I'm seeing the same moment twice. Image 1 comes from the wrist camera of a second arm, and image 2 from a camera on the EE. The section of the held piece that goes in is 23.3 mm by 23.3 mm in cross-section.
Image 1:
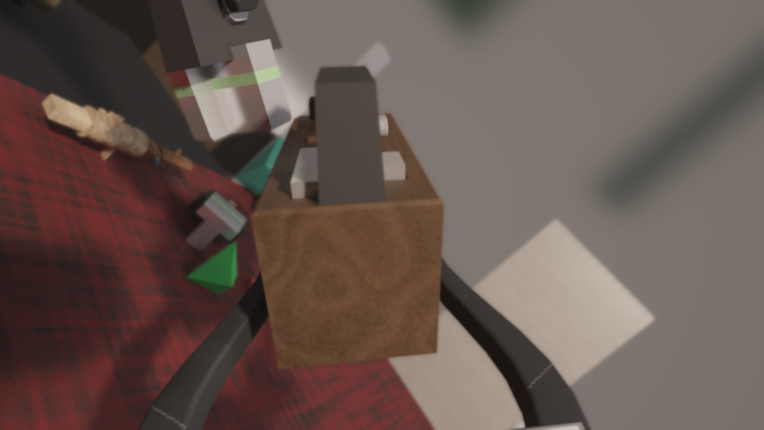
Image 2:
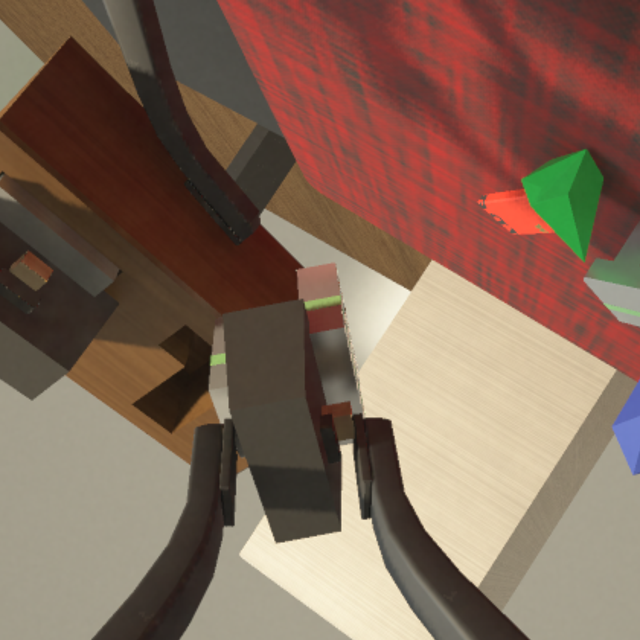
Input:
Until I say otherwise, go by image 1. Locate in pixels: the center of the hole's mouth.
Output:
[346, 130]
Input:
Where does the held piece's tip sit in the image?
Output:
[252, 127]
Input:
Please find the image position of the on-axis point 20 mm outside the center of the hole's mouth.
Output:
[342, 62]
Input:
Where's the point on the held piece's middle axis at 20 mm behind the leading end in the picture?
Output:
[229, 57]
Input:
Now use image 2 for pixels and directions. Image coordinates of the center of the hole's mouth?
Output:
[191, 392]
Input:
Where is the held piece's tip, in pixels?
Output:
[284, 327]
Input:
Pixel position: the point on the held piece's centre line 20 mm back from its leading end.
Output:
[286, 391]
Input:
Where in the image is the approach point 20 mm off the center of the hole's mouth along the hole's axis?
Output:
[170, 464]
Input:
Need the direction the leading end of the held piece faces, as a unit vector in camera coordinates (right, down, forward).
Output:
[-0.12, -0.63, 0.77]
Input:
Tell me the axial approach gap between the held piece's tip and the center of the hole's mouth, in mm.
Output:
2 mm
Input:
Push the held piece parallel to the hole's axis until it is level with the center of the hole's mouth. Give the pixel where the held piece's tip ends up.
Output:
[286, 319]
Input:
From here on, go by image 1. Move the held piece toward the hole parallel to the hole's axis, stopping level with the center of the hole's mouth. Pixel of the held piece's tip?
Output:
[253, 135]
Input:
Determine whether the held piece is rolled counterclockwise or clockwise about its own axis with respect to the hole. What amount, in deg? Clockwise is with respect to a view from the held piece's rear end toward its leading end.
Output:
clockwise, 30.5°
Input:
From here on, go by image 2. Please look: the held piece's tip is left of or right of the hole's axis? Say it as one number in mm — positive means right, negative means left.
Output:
14
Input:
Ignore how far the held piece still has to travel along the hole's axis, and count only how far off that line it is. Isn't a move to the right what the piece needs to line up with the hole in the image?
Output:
No
